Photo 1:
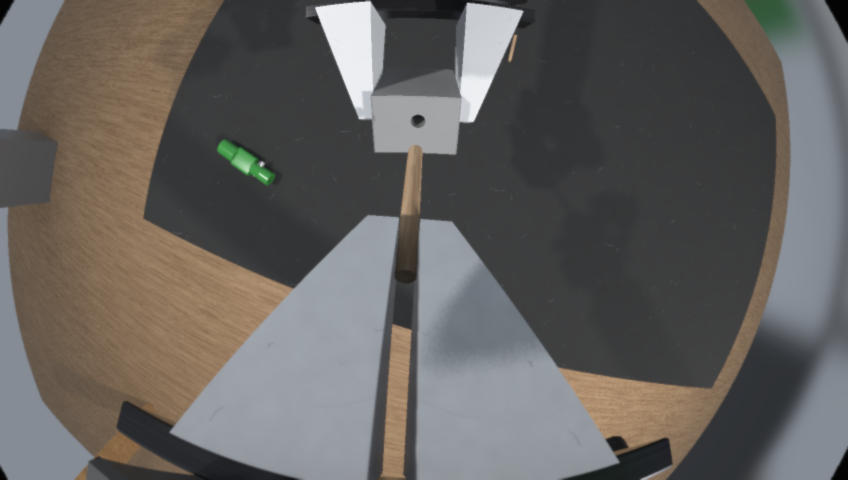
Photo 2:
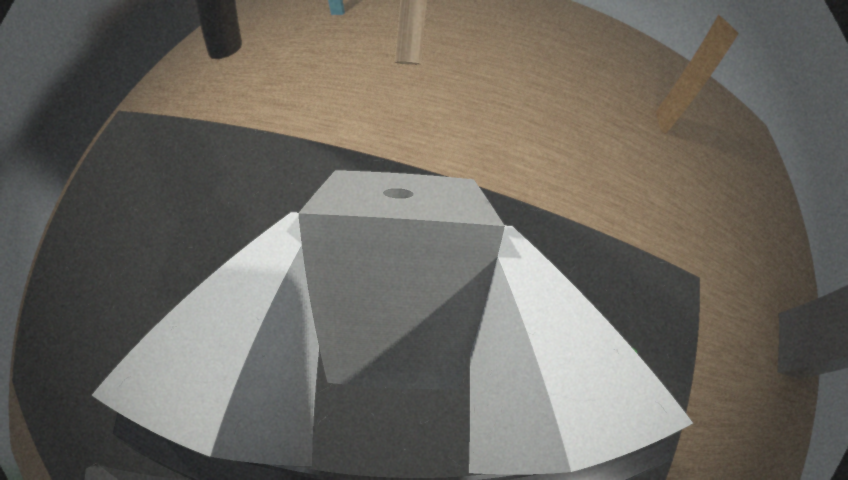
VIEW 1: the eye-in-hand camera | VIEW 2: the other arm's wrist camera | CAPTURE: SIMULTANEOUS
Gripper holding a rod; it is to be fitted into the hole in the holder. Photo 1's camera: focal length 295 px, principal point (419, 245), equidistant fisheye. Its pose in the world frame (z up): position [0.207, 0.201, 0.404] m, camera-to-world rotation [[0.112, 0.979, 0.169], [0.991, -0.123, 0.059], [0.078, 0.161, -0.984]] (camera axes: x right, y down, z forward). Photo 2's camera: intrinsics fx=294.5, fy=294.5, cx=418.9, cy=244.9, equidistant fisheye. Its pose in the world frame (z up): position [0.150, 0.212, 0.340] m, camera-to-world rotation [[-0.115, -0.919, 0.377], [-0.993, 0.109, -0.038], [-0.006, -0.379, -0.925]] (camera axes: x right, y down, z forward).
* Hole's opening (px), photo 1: (418, 121)
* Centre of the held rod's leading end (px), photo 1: (415, 150)
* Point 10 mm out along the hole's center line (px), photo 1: (417, 132)
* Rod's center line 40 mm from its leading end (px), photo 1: (407, 246)
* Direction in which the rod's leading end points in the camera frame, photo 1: [0.03, -0.74, 0.67]
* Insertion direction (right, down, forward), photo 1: [0.03, -0.74, 0.67]
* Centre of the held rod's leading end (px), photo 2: (407, 63)
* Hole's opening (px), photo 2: (398, 193)
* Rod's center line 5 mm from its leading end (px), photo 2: (410, 35)
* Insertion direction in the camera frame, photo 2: [-0.08, 0.87, 0.49]
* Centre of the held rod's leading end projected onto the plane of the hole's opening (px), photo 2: (398, 193)
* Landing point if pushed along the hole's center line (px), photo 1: (418, 121)
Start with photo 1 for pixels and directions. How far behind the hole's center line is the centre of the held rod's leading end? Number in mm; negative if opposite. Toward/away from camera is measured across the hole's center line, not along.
0.0
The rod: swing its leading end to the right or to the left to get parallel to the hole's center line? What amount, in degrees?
0°
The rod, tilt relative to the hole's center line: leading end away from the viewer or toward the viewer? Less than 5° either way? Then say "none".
none
